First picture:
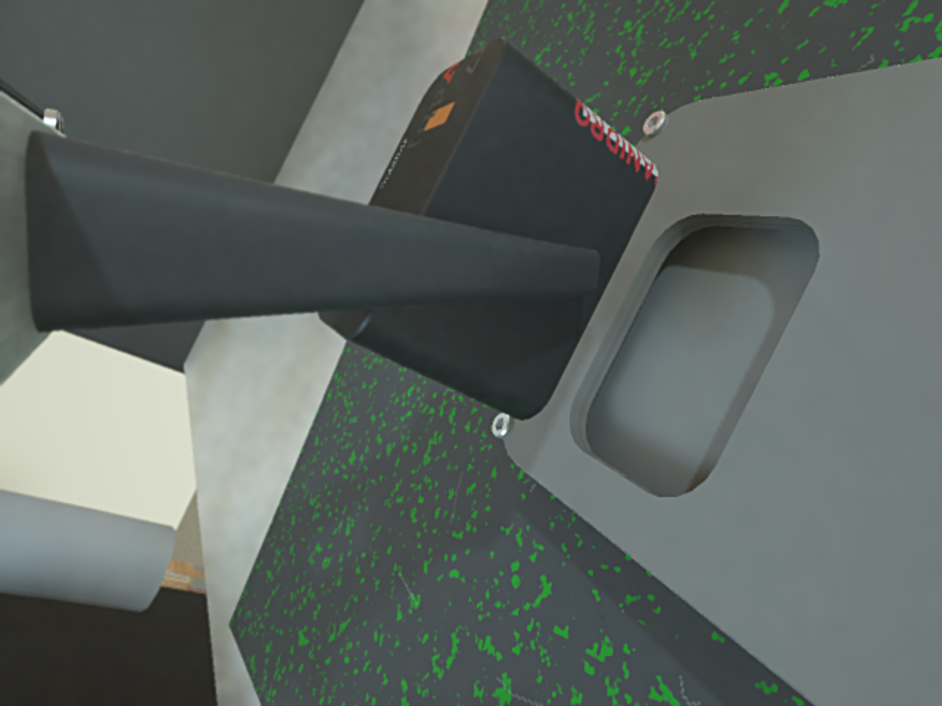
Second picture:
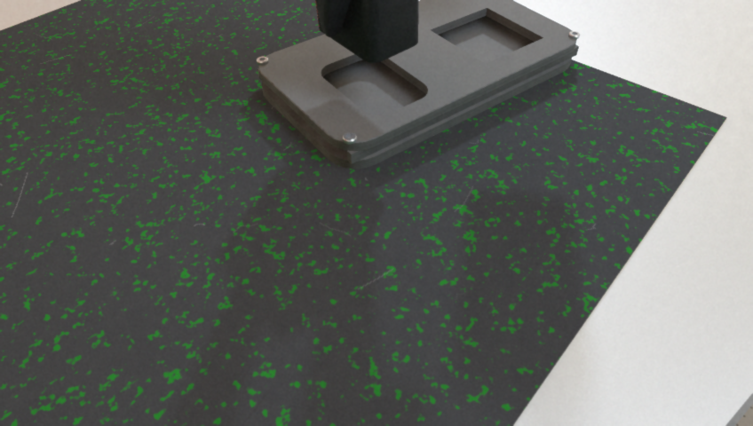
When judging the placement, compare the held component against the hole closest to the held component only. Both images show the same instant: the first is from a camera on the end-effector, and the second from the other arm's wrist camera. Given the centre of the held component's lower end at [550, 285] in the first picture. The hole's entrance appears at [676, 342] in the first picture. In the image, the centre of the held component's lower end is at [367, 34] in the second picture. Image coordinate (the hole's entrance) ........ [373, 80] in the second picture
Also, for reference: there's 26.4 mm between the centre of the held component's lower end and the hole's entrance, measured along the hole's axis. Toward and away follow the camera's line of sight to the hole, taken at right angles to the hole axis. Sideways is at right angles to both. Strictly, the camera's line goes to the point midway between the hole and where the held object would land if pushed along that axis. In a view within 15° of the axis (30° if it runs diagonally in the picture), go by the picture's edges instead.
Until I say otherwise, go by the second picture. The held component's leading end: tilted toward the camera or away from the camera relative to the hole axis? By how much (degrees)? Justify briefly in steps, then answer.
Leading end at [367, 34]
10 mm back along its center line: [366, 13]
If it were straight, that would be at [367, 13]
The difference has a component of 0.1 px toward the camera
At about 1.11 px/mm, that's 0.1 / 1.11 = 0.1 mm
Its back end leans asin(0.1 / 10) = 1° that way, so its leading end points away from the camera
So: Away, 1°
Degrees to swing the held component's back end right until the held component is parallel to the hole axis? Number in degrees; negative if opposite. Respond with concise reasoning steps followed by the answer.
Leading end at [367, 34]
10 mm back along its center line: [366, 13]
If it were straight, that would be at [367, 13]
The difference has a component of 0.9 px left
At about 2.34 px/mm, that's 0.9 / 2.34 = 0.4 mm
Its back end leans asin(0.4 / 10) = 2° that way, so its leading end points right
So: +2
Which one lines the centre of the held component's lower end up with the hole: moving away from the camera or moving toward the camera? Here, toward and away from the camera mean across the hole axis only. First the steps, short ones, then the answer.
The second picture: leading end at [367, 34], hole at [373, 80]
The first picture: leading end at [550, 285], hole at [676, 342]
Let g be the gap along the axis, d the offset away from the second picture's camera, and s the offset to the right in the second picture
s ≈ -2.4 mm
In the second picture it looks 19.7 mm out along the axis: 0.84 g + 0.54 d = 19.7
In the first picture it looks 3.2 mm across the axis (down is positive): -0.92 d + 0.4 s = 3.2
Solving: g = 26.4 mm, d = -4.5 mm
So: Away
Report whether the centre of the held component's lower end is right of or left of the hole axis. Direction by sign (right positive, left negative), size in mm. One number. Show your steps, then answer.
Leading end at [367, 34], hole at [373, 80]
Gap along the axis ≈ 26.4 mm
Pushed straight in, it lands at [368, 86]
Its miss has a component of 5.0 px left
Scale that way ≈ 2.09 px/mm
Offset = 5.0 / 2.09 = 2.4 mm
So: -2.4
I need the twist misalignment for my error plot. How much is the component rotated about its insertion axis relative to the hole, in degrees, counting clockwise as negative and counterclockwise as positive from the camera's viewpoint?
2°
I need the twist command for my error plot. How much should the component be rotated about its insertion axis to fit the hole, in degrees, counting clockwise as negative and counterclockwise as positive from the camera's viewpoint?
-2°
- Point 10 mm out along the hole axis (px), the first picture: [641, 319]
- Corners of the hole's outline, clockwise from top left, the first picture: [668, 212], [841, 219], [688, 519], [555, 433]
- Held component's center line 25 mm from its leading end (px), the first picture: [422, 204]
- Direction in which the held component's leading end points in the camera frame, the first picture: [0.79, 0.41, 0.46]
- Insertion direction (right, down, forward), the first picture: [0.78, 0.39, 0.50]
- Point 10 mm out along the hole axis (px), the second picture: [373, 62]
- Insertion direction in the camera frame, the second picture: [0.00, 0.69, 0.72]
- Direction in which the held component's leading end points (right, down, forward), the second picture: [0.04, 0.68, 0.73]
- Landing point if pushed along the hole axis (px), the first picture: [653, 348]
